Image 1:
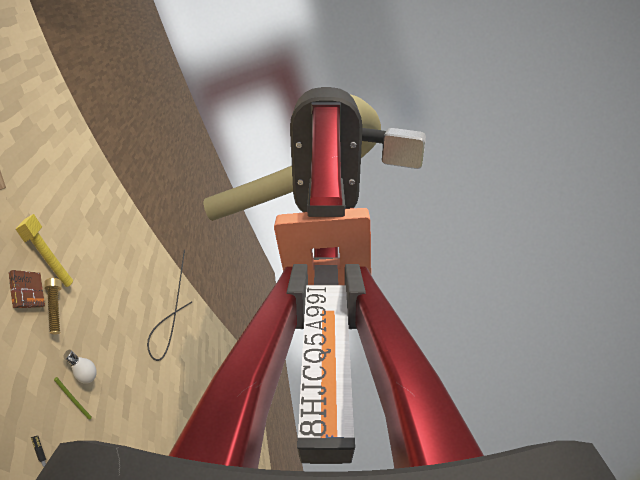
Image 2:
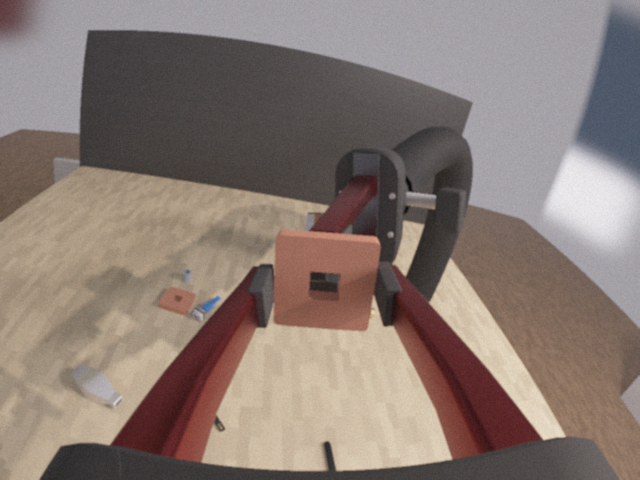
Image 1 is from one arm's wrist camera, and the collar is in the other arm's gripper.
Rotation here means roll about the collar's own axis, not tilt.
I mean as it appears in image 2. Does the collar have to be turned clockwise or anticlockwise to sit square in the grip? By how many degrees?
Anticlockwise, 5.1°
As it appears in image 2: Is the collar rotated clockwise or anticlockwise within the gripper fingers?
Clockwise
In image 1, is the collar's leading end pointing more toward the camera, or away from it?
Toward
